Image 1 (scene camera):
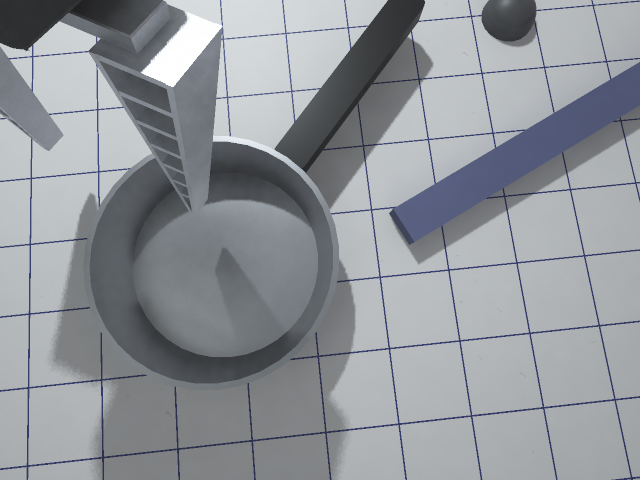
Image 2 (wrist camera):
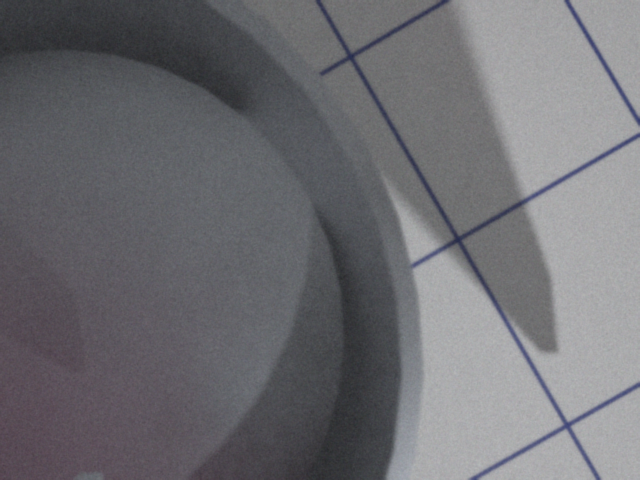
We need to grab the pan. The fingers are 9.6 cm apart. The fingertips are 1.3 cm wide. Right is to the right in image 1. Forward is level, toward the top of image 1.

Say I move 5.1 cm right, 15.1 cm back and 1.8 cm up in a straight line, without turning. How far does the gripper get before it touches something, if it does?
All the way
